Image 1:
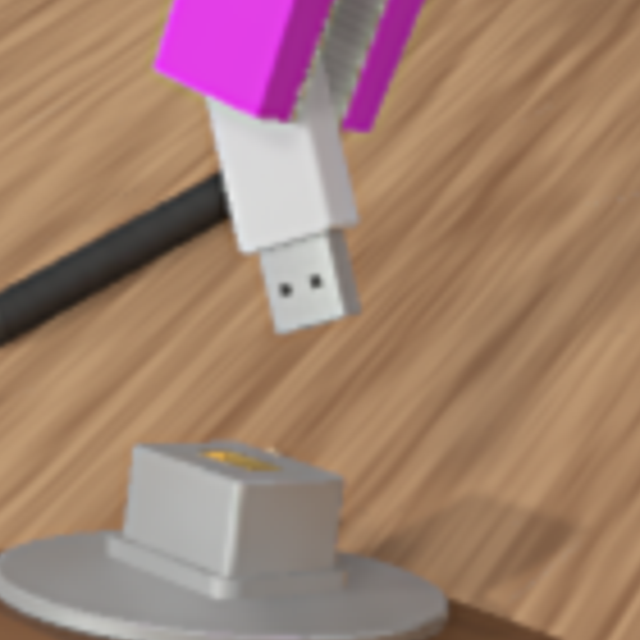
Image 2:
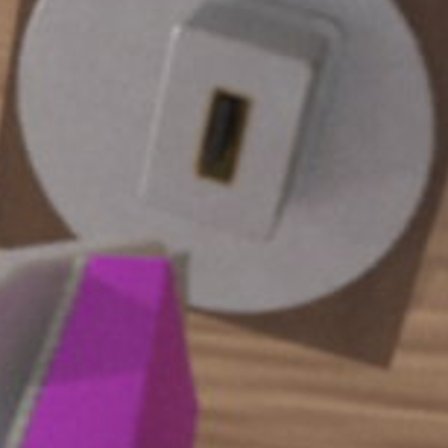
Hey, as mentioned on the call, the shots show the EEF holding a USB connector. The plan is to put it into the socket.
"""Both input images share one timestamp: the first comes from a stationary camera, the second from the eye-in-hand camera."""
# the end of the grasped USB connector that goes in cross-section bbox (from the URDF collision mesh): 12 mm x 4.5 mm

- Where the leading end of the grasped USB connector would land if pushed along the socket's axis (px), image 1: [300, 478]
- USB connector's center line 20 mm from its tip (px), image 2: [105, 320]
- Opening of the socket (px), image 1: [239, 460]
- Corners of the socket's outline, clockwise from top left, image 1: [198, 452], [227, 451], [280, 468], [250, 470]
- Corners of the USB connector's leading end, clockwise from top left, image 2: [155, 247], [190, 250], [188, 351], [152, 347]
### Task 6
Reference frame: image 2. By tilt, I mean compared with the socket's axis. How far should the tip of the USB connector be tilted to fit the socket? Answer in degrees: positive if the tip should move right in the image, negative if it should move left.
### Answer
-4°
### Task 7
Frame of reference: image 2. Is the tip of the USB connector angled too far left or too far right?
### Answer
Too far right
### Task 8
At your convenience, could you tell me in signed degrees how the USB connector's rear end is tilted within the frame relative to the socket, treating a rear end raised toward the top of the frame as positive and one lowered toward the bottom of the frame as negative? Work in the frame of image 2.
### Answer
+21°
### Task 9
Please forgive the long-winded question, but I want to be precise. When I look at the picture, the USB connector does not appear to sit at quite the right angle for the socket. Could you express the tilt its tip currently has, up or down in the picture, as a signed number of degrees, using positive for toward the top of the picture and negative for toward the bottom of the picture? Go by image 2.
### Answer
-21°
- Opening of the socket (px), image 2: [222, 137]
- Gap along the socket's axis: 21.5 mm
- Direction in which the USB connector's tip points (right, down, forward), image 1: [0.23, 0.97, -0.09]
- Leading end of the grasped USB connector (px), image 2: [171, 299]
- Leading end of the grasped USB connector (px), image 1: [319, 324]
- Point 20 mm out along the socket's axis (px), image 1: [256, 320]
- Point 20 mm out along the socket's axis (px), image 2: [183, 198]
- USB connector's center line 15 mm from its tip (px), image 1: [295, 219]
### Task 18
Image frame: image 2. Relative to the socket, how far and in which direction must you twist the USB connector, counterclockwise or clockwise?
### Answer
Twist it 15° clockwise.
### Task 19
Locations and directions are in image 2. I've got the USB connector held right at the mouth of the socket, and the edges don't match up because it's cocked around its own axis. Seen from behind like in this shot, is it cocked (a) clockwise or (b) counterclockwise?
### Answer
b
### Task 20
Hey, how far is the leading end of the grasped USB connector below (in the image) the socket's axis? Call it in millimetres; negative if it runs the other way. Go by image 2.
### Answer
12.5
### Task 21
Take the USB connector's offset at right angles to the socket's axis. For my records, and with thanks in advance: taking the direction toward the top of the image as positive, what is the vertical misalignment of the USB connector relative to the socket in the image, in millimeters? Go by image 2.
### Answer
-12.5 mm
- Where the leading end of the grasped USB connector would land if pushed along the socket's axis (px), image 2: [213, 224]
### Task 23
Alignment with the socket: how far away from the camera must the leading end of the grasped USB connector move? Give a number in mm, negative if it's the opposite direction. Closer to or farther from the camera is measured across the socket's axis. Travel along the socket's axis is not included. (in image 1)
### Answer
9.2
